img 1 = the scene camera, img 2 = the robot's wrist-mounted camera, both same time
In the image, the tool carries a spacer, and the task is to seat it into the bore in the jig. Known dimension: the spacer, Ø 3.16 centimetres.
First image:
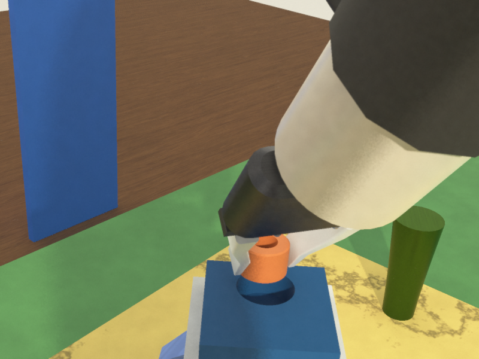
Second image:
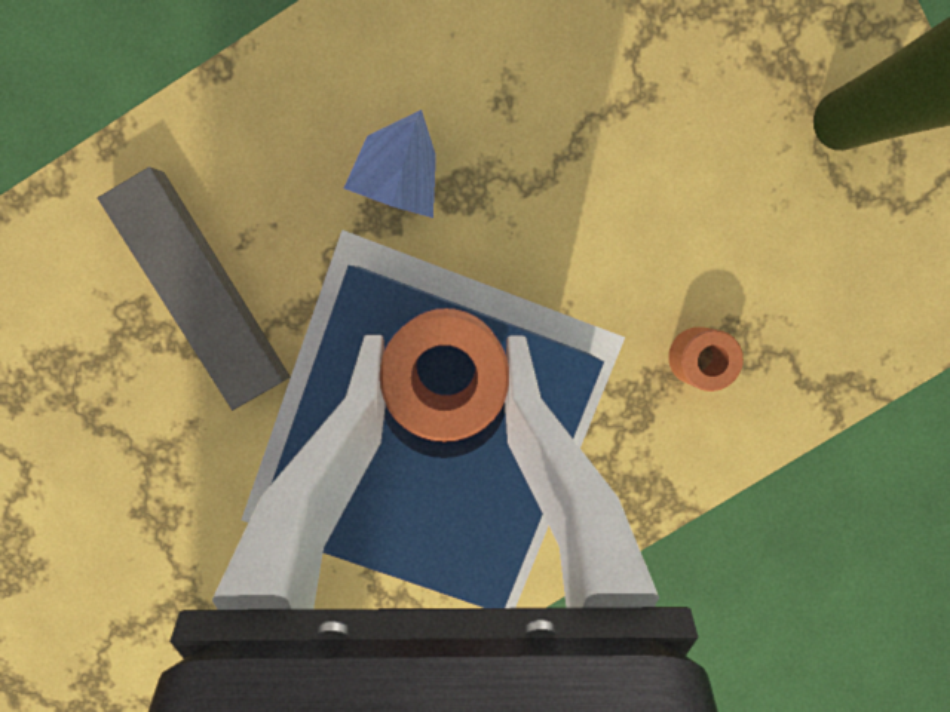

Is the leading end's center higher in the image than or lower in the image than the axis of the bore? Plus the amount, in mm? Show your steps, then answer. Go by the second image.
Leading end at (446, 366), bore at (444, 395)
Gap along the axis ≈ 7.4 mm
Pushed straight in, it lands at (446, 362)
Its miss has a component of 32.9 px up in the image
Scale that way ≈ 3.44 px/mm
Offset = 32.9 / 3.44 = 9.6 mm
Final answer: higher, 9.6 mm
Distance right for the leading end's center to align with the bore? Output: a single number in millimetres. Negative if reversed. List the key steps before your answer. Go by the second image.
Leading end at (446, 366), bore at (444, 395)
Gap along the axis ≈ 7.4 mm
Pushed straight in, it lands at (446, 362)
Its miss has a component of 2.7 px right
Scale that way ≈ 3.49 px/mm
Offset = 2.7 / 3.49 = 0.8 mm
Final answer: -0.8
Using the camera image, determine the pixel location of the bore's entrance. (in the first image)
(265, 286)
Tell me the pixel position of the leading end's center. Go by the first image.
(262, 268)
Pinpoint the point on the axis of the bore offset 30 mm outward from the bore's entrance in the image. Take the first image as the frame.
(270, 246)
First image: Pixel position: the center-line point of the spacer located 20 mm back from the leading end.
(264, 241)
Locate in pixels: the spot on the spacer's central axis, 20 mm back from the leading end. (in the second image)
(444, 377)
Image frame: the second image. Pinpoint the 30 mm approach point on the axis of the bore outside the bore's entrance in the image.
(441, 419)
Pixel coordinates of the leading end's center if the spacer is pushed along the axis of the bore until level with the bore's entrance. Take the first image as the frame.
(261, 277)
